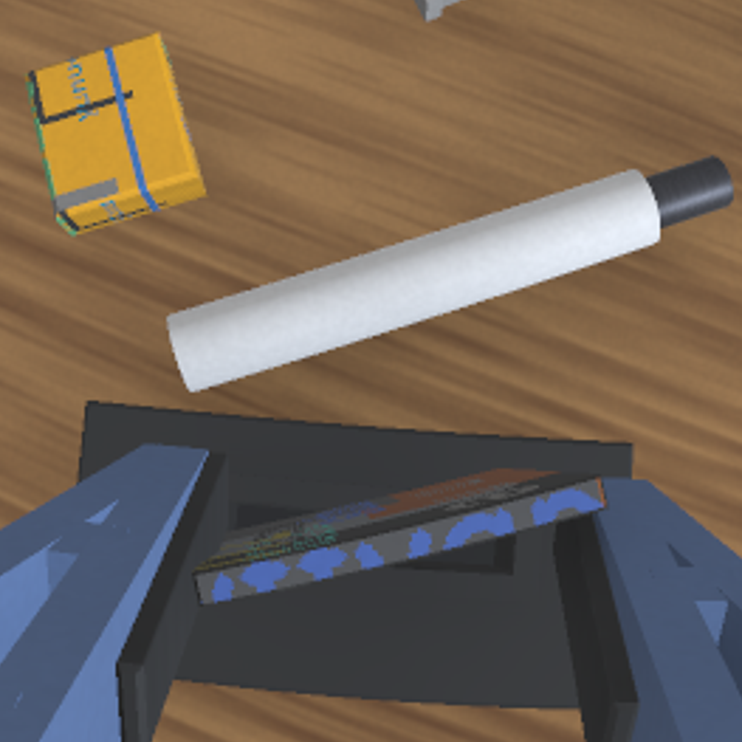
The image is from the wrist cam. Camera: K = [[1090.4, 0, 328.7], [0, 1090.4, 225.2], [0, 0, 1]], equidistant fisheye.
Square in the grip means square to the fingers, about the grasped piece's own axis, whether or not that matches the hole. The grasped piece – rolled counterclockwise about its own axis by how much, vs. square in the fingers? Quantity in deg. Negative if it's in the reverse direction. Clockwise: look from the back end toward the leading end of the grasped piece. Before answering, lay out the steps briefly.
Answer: Across its leading end, its midline runs from (228, 544) to (501, 479)
Square in the fingers, that would run from (225, 501) to (504, 521)
So it's rolled about 18° counterclockwise
Answer: 18
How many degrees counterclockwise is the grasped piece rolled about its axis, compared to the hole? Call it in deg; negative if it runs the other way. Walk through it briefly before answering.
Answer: Across its leading end, its midline runs from (228, 544) to (501, 479)
Matched to the hole, that would run from (225, 501) to (504, 522)
So it's rolled about 18° counterclockwise
Answer: 18
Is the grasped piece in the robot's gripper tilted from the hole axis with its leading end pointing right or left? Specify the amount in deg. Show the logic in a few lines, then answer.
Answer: Leading end at (366, 513)
30 mm back along its center line: (401, 541)
If it were straight, that would be at (365, 513)
The difference has a component of 35.4 px right
At about 17.3 px/mm, that's 35.4 / 17.3 = 2.0 mm
Its back end leans asin(2.0 / 30) = 4° that way, so its leading end points left
Answer: left, 4°
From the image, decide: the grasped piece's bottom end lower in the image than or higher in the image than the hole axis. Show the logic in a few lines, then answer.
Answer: Leading end at (366, 513), hole at (365, 538)
Gap along the axis ≈ 3.9 mm
Pushed straight in, it lands at (366, 513)
Its miss has a component of 25.5 px up in the image
Scale that way ≈ 11.17 px/mm
Offset = 25.5 / 11.17 = 2.3 mm
Answer: higher
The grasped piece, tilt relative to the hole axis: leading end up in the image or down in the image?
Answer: up
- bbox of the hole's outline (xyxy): [217, 502, 513, 571]
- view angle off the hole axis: 1°
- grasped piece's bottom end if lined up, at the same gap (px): (365, 539)
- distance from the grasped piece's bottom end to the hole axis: 2.3 mm
